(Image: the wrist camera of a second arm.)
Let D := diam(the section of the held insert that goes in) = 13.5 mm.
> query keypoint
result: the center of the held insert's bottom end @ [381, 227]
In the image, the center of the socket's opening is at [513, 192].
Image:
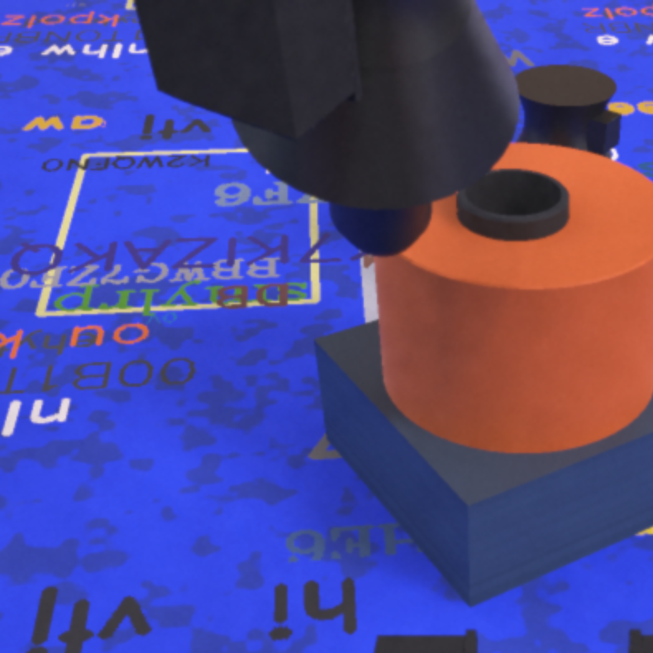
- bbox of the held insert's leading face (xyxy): [344, 198, 418, 256]
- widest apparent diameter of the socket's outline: 96 px
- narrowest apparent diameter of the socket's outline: 44 px
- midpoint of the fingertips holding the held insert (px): [360, 25]
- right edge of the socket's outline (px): [561, 192]
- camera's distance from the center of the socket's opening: 19.1 cm
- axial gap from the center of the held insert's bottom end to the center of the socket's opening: 8.4 mm
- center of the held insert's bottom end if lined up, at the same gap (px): [514, 140]
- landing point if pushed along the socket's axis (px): [385, 283]
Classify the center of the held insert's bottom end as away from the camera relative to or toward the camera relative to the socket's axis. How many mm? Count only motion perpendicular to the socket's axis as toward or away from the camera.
toward, 27.6 mm
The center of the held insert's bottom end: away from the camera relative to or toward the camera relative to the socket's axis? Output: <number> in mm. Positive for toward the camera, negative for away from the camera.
27.6
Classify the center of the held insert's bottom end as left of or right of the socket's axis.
left
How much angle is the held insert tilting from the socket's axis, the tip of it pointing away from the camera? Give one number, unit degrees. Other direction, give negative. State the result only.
22
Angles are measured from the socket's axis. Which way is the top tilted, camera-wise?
Toward the camera.
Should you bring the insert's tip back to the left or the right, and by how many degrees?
The right, 2°
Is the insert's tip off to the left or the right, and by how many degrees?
The left, 2°
